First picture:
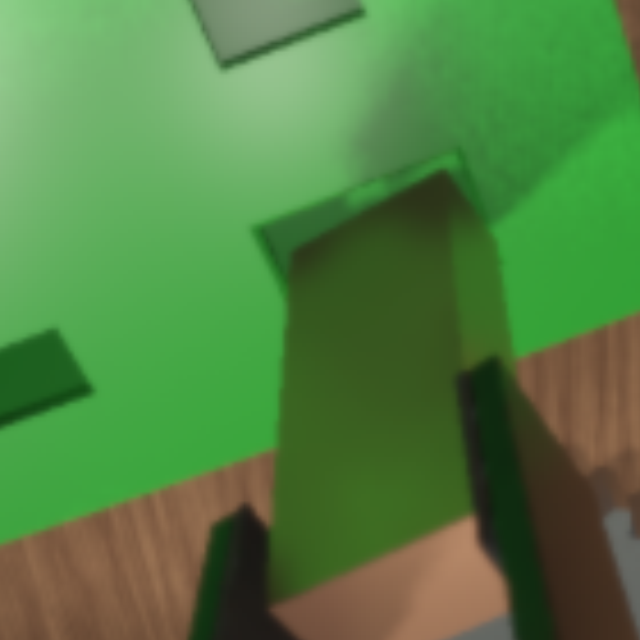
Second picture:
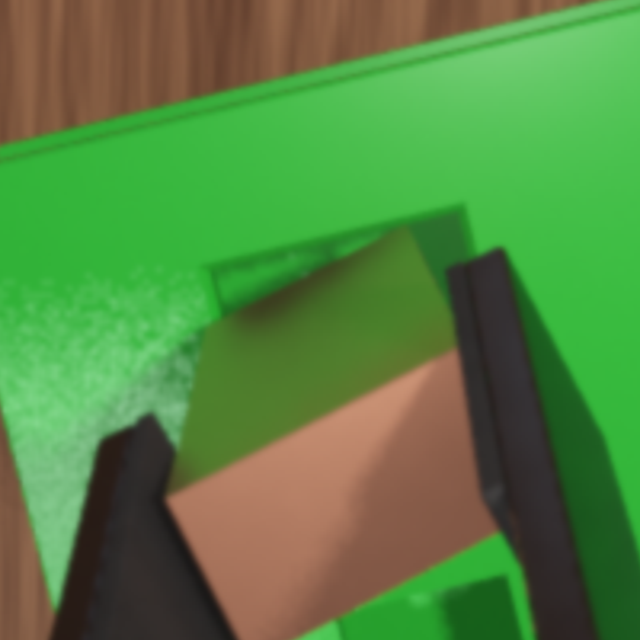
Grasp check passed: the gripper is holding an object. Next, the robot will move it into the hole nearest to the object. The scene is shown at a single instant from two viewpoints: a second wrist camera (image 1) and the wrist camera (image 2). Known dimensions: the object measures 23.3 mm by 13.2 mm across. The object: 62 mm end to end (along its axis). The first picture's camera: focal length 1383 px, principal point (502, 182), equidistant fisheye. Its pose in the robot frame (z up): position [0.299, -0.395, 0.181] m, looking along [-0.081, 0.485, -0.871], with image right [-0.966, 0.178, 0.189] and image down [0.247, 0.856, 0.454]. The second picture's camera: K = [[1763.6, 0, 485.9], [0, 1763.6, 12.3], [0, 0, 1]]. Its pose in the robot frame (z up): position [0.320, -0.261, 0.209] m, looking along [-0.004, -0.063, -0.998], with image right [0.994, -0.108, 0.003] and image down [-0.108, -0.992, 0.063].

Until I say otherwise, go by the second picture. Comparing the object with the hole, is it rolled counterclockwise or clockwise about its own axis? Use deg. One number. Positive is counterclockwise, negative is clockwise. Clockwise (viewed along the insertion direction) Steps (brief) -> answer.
Across its tip, its midline runs from (234, 382) to (434, 279)
Matched to the hole, that would run from (226, 359) to (442, 301)
So it's rolled about 13° counterclockwise
Answer: 13
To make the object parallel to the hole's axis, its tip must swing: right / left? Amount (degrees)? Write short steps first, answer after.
Tip at (335, 330)
50 mm back along its center line: (352, 458)
If it were straight, that would be at (280, 488)
The difference has a component of 71.0 px right
At about 13.06 px/mm, that's 71.0 / 13.06 = 5.4 mm
Its back end leans asin(5.4 / 50) = 6° that way, so its tip points left
Answer: right, 6°
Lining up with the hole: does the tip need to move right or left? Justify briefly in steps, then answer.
Tip at (335, 330), hole at (352, 320)
Gap along the axis ≈ 1.5 mm
Pushed straight in, it lands at (336, 326)
Its miss has a component of 16.2 px left
Scale that way ≈ 9.46 px/mm
Offset = 16.2 / 9.46 = 1.7 mm
Answer: right
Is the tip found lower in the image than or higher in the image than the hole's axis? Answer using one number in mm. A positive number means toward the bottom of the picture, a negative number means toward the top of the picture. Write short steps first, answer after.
Tip at (335, 330), hole at (352, 320)
Gap along the axis ≈ 1.5 mm
Pushed straight in, it lands at (336, 326)
Its miss has a component of 6.4 px toward the bottom of the picture
Scale that way ≈ 9.34 px/mm
Offset = 6.4 / 9.34 = 0.7 mm
Answer: 0.7
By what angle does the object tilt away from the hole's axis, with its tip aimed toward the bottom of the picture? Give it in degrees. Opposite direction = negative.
3
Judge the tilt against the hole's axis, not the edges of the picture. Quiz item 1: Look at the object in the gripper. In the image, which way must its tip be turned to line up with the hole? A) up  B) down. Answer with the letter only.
A
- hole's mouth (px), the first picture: (379, 246)
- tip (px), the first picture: (393, 245)
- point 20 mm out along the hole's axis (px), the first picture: (399, 329)
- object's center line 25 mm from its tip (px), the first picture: (397, 364)
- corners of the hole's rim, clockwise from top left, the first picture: (258, 230), (456, 154), (497, 260), (307, 332)
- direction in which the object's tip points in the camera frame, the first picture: [-0.08, -0.51, 0.86]
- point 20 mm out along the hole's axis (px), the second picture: (336, 370)
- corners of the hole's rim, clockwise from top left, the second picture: (208, 272), (458, 212), (496, 367), (247, 427)
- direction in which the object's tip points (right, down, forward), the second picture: [-0.11, -0.02, 0.99]
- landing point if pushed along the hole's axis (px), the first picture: (392, 239)
